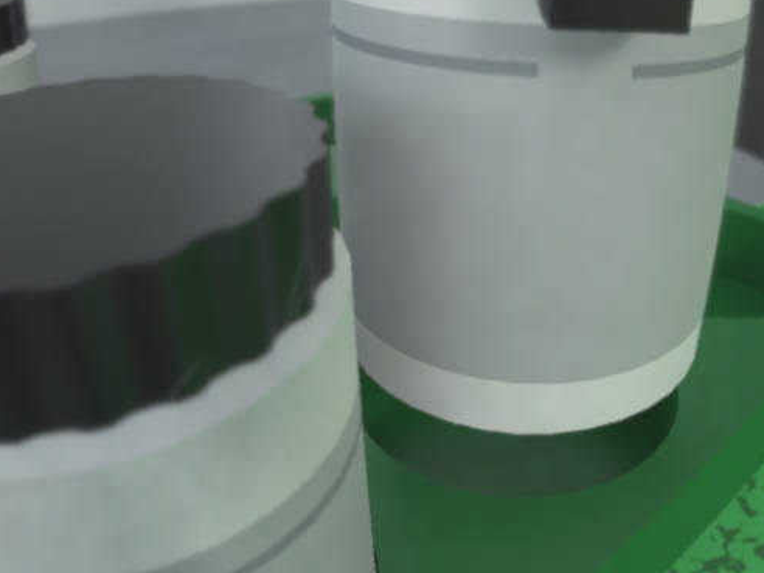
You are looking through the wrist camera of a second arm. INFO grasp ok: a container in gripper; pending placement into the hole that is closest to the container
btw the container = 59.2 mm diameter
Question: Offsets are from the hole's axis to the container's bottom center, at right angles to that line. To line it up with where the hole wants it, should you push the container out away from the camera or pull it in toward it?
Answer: Push out

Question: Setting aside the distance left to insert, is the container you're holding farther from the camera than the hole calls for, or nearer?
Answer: Nearer
